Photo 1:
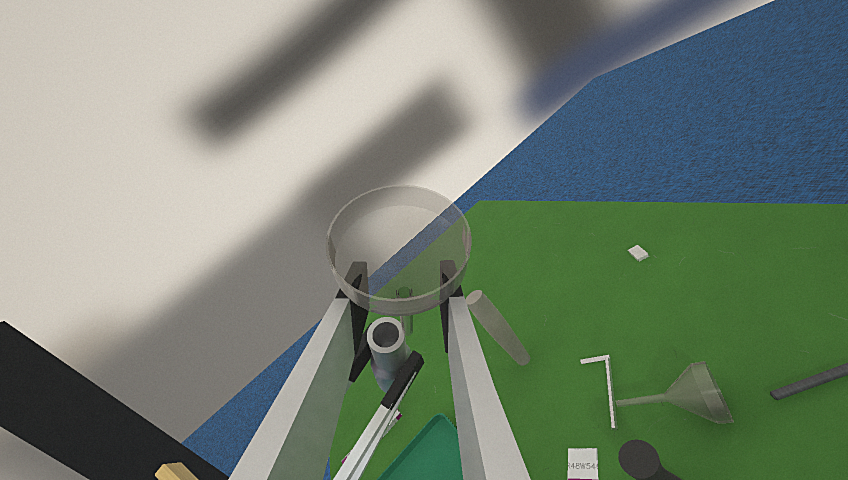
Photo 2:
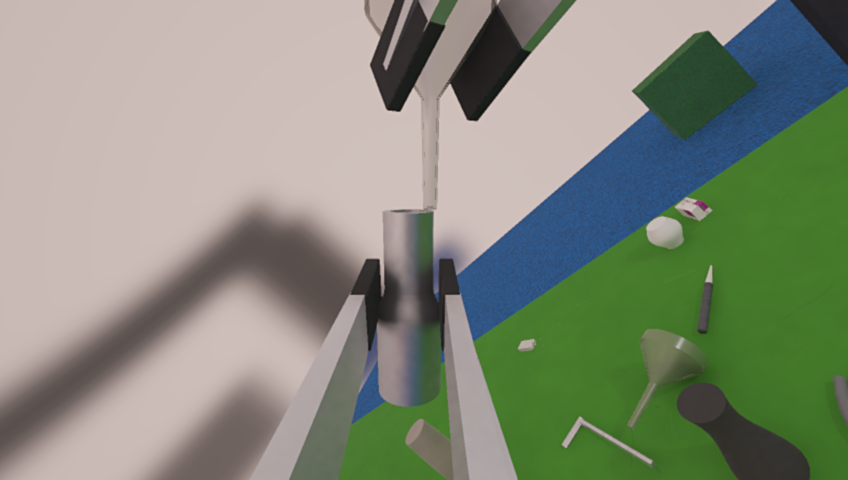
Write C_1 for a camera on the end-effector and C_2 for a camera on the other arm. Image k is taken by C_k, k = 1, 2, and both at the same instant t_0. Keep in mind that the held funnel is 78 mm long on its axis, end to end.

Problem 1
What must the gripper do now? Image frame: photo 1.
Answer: Move the held funnel 11.1 mm left. Then guide it straight in.
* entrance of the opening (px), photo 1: (385, 334)
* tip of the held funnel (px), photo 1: (407, 330)
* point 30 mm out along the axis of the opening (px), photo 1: (379, 308)
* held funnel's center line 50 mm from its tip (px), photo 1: (403, 280)
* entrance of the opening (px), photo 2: (408, 211)
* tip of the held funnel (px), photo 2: (430, 209)
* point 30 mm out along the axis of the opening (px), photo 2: (407, 125)
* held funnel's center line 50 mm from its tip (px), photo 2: (430, 70)
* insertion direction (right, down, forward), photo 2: [0.00, 0.98, 0.19]
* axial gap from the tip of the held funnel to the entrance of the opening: 0.2 mm
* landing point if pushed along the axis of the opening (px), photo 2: (430, 209)
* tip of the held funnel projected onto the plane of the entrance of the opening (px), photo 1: (407, 330)

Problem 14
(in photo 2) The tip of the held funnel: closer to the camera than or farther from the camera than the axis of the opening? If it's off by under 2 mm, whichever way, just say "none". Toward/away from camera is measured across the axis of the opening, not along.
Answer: farther

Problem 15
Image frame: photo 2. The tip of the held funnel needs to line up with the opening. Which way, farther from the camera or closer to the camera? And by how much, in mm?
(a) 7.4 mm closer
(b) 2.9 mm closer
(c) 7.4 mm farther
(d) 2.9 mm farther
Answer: a

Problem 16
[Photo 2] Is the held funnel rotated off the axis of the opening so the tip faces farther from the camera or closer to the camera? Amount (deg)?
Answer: 0°
